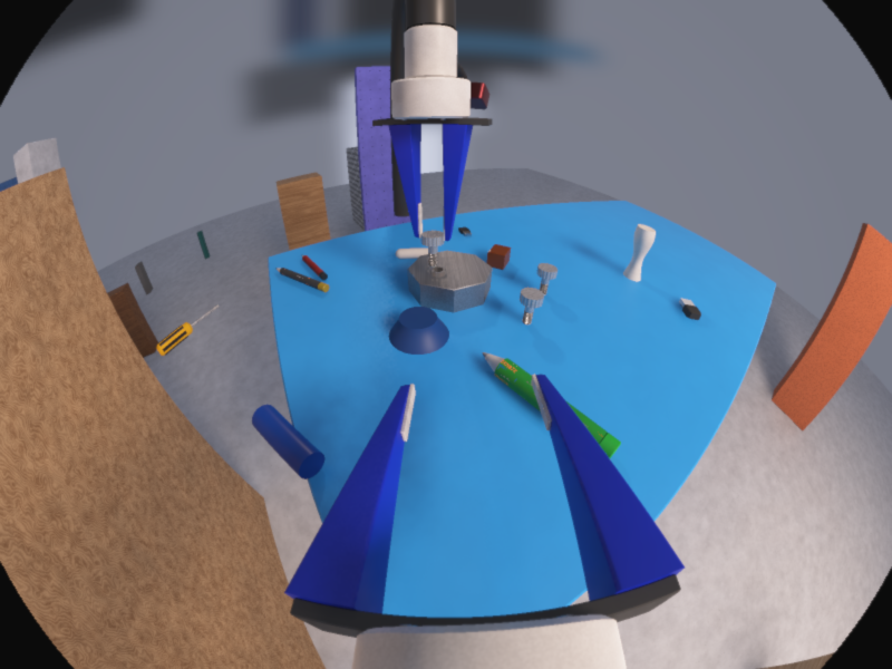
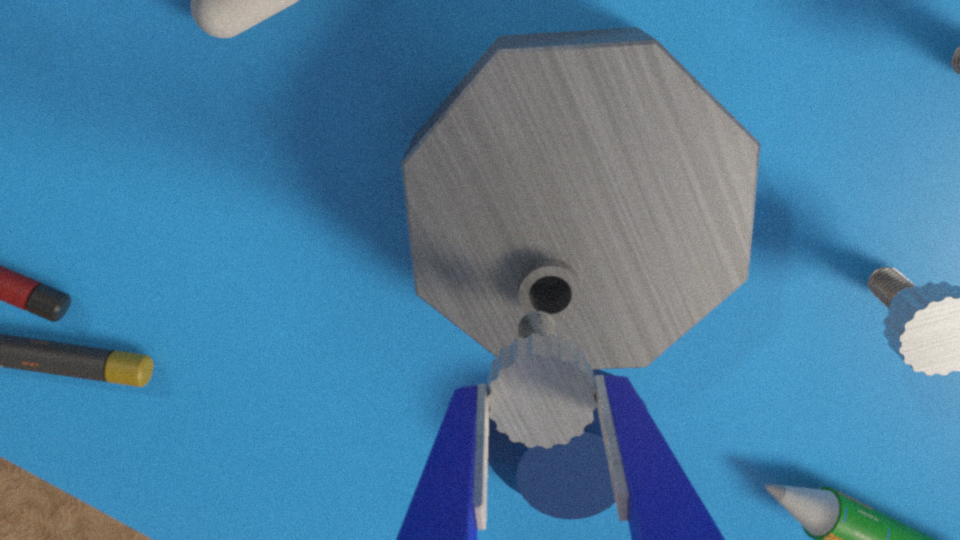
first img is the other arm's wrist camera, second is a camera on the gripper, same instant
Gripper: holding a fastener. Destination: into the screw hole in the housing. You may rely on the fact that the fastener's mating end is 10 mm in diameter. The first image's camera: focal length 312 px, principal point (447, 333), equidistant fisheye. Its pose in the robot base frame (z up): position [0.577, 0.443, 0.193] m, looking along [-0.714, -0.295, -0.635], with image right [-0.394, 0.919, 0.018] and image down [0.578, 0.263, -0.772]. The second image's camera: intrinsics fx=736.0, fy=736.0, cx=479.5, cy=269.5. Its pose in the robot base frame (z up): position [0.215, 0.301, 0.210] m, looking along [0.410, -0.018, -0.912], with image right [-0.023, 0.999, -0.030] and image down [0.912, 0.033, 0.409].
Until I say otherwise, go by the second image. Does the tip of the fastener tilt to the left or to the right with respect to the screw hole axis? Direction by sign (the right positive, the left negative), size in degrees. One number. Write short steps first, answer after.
Tip at (537, 327)
30 mm back along its center line: (540, 388)
If it were straight, that would be at (542, 391)
The difference has a component of 1.2 px to the left
At about 4.49 px/mm, that's 1.2 / 4.49 = 0.3 mm
Its tail end leans asin(0.3 / 30) = 1° that way, so its tip points to the right
Final answer: 1
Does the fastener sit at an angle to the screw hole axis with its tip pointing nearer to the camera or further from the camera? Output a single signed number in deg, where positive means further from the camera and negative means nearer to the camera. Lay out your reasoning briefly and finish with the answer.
If it were straight, the fastener would be seen about 29° from end-on
It's seen about 27° from end-on
Its tail end leans 29 - 27 = 2° nearer to the camera, so its tip points further from the camera
Final answer: 2
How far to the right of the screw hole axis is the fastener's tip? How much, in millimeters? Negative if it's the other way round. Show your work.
Tip at (537, 327), screw hole at (550, 295)
Gap along the axis ≈ 7.1 mm
Pushed straight in, it lands at (535, 314)
Its miss has a component of 16.3 px to the left
Scale that way ≈ 3.75 px/mm
Offset = 16.3 / 3.75 = 4.3 mm
Final answer: -4.3
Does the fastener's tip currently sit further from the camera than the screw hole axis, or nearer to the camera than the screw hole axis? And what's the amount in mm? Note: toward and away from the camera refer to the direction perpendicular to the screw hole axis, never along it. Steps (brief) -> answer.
The second image: tip at (537, 327), screw hole at (550, 295)
The first image: tip at (432, 265), screw hole at (438, 269)
Let g be the gap along the axis, d the offset away from the second image's camera, and s the offset to the right in the second image
s ≈ -4.4 mm
In the second image it looks 7.8 mm out along the axis: 0.44 g + 0.9 d + 0.02 s = 7.8
In the first image it looks 4.5 mm out along the axis: 0.89 g - 0.45 d - 0.13 s = 4.5
Solving: g = 7.1 mm, d = 5.3 mm
Final answer: 5.3 mm further
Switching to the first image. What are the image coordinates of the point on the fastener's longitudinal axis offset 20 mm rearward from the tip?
(432, 248)
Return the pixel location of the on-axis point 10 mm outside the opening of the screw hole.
(438, 261)
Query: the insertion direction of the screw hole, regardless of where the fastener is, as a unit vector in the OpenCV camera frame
[-0.02, 0.77, 0.63]
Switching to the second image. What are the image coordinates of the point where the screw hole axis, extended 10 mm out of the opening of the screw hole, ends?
(552, 312)
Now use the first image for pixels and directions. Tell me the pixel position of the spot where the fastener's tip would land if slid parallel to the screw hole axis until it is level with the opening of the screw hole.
(432, 271)
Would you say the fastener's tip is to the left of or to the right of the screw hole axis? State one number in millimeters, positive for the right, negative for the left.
-5.7
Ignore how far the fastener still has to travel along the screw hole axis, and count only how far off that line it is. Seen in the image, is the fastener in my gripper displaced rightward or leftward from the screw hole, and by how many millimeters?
Leftward, 5.7 mm
